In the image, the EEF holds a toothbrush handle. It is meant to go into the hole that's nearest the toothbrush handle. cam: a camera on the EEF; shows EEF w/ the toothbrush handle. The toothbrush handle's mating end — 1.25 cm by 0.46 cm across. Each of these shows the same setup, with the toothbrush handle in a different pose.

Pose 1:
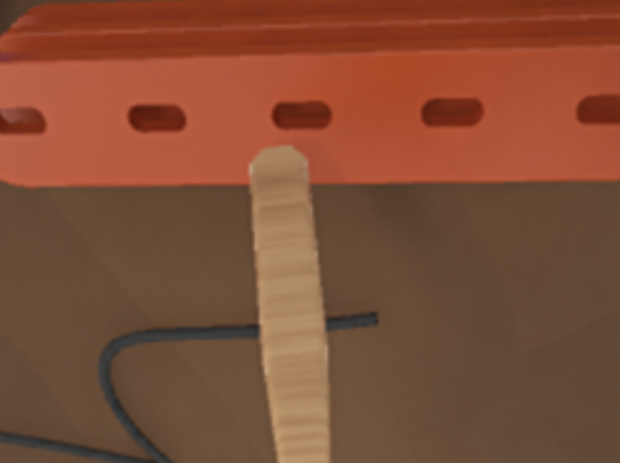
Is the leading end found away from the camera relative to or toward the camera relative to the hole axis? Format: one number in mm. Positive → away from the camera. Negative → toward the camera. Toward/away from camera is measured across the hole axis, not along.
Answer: 4.9

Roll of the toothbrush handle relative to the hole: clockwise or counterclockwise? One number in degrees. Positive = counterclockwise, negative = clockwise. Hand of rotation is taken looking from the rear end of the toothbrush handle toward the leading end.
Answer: 1

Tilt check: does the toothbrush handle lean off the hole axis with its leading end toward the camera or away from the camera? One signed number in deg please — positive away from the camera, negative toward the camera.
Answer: -12

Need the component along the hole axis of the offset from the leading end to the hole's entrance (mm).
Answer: 10.2 mm

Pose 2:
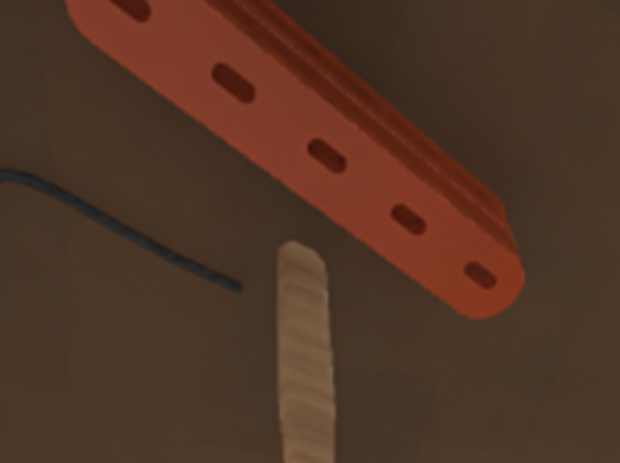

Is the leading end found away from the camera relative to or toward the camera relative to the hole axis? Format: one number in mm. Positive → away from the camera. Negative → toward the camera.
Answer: -7.1

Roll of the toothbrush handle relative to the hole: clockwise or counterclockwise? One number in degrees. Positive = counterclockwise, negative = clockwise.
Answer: 9

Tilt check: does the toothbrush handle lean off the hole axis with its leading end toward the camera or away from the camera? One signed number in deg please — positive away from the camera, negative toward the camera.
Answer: -3

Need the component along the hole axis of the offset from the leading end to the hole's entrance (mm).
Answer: 65.3 mm

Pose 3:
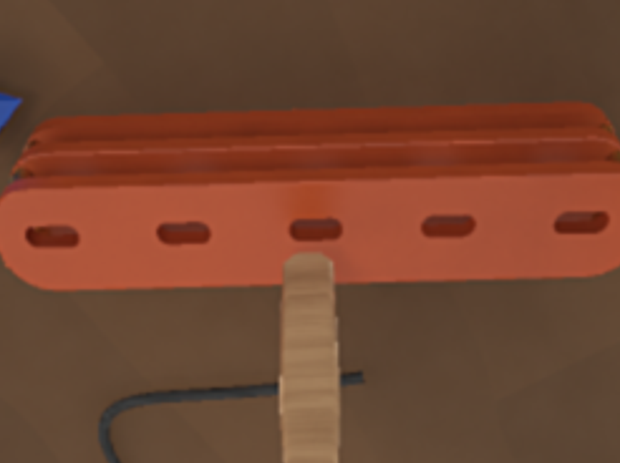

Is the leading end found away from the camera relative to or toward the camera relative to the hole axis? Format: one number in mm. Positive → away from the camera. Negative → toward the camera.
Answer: 3.1

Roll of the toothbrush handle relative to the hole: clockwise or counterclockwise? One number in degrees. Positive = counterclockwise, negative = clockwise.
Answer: 2

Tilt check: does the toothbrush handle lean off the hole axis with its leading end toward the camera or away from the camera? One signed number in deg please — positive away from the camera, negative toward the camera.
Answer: -2

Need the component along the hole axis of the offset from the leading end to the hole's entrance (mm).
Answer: 7.6 mm

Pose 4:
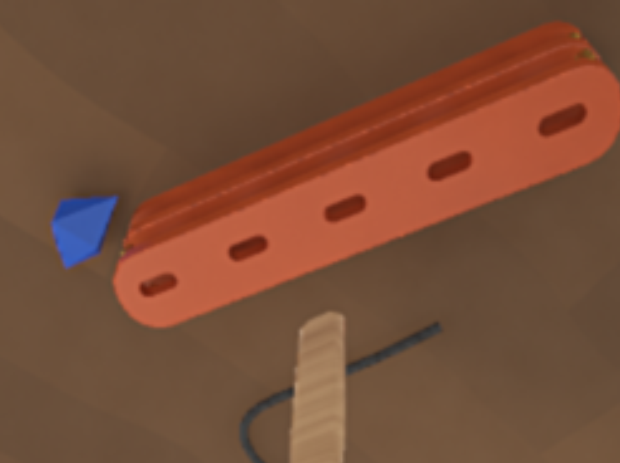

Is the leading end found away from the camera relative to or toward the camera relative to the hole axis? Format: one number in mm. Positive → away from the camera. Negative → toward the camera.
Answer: 3.0

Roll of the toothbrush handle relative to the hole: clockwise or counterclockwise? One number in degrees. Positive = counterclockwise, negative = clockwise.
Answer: 3

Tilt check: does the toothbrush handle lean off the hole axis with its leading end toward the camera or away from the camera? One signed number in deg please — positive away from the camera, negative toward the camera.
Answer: 5

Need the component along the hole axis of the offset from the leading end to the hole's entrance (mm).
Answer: 57.5 mm
